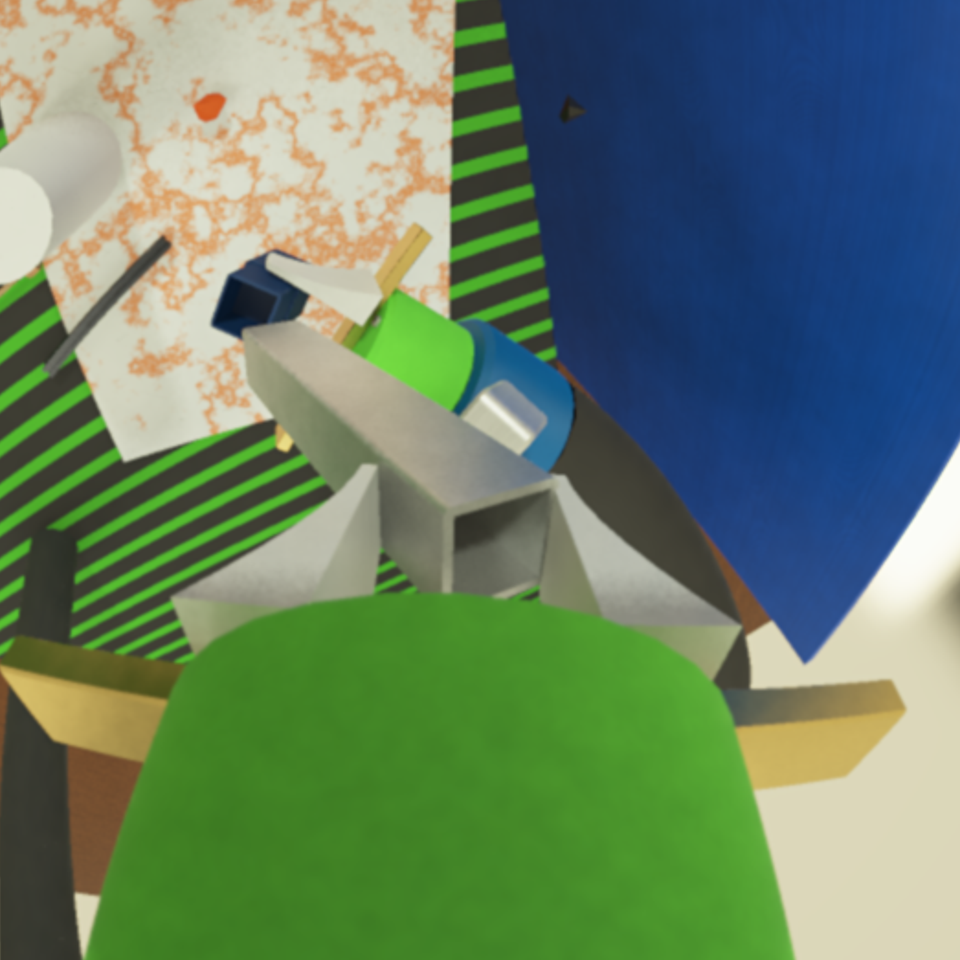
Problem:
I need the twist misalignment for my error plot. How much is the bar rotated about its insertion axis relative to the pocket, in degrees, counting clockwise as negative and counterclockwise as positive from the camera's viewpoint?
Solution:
26°
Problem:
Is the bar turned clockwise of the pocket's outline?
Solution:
No.
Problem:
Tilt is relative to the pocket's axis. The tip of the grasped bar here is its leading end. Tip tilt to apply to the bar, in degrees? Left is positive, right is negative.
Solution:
-32°
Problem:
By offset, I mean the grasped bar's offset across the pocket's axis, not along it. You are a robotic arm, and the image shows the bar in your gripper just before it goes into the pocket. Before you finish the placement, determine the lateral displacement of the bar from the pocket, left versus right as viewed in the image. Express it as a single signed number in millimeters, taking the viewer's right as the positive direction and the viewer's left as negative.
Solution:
+17 mm
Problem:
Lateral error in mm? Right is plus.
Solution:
17 mm
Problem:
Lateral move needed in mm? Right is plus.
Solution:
-17 mm
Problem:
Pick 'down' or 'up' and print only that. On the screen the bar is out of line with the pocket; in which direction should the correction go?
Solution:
up
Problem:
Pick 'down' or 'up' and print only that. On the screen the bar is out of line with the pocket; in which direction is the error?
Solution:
down
